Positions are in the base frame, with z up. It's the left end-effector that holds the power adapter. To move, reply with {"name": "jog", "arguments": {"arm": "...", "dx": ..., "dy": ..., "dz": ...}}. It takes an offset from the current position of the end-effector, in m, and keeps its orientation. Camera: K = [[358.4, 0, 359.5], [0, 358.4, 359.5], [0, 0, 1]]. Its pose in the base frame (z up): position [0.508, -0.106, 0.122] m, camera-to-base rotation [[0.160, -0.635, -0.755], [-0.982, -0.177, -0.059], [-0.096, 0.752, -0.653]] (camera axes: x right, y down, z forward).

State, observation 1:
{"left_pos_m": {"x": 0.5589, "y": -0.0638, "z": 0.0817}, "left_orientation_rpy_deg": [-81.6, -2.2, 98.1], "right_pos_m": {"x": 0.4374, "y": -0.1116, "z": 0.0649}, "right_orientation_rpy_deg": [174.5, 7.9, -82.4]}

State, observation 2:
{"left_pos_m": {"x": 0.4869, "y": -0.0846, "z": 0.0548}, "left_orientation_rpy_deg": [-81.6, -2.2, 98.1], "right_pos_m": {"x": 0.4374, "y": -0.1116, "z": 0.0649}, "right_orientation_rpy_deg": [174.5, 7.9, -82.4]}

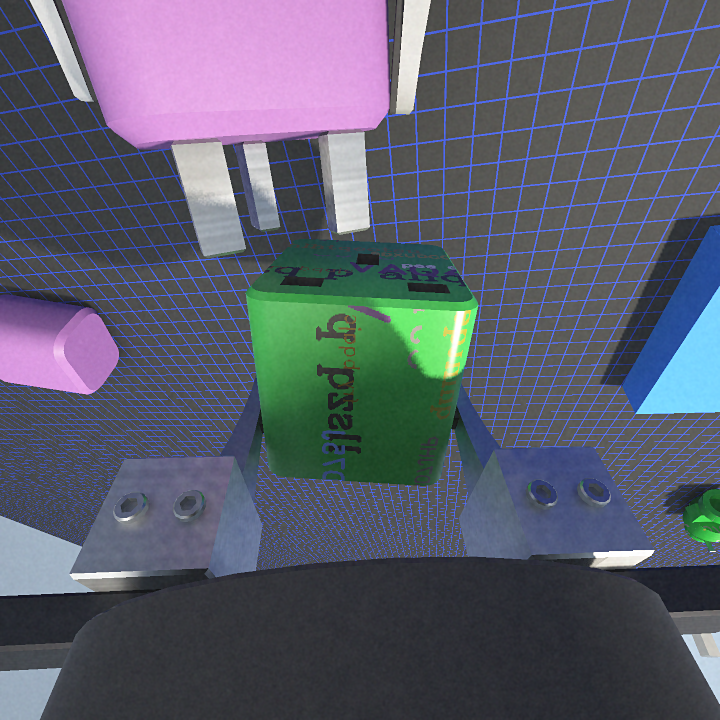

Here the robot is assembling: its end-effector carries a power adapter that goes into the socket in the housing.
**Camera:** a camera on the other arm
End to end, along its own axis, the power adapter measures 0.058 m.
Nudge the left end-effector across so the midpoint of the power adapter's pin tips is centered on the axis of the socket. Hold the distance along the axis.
{"name": "jog", "arguments": {"arm": "left", "dx": 0.0023, "dy": -0.0174, "dz": -0.0011}}

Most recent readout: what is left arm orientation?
[-81.6, -2.2, 98.1]
